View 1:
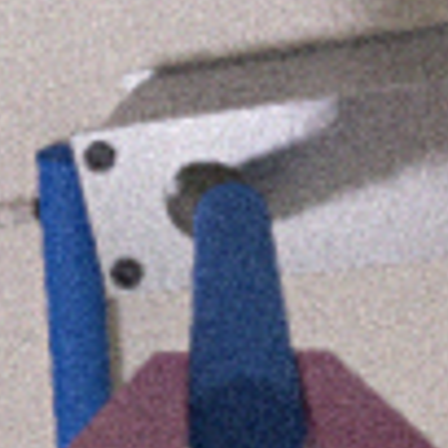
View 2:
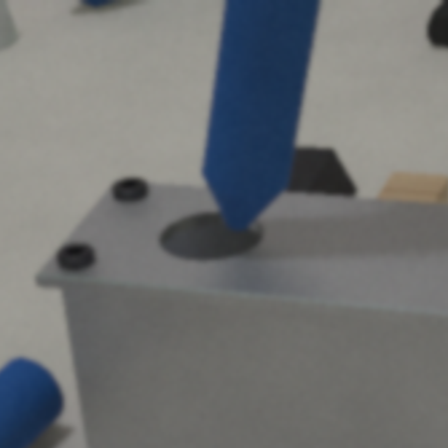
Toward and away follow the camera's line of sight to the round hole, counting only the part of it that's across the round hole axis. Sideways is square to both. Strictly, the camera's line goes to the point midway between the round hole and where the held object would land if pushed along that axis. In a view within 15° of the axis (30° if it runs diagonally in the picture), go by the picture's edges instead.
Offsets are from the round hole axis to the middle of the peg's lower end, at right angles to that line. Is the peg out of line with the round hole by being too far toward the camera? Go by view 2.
Yes
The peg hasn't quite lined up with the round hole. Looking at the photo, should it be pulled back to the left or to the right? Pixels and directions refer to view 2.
It should be pulled back to the left.
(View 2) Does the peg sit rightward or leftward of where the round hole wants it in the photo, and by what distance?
Rightward, 4.5 mm
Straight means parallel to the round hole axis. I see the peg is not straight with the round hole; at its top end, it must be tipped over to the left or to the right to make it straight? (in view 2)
It must be tipped to the left.
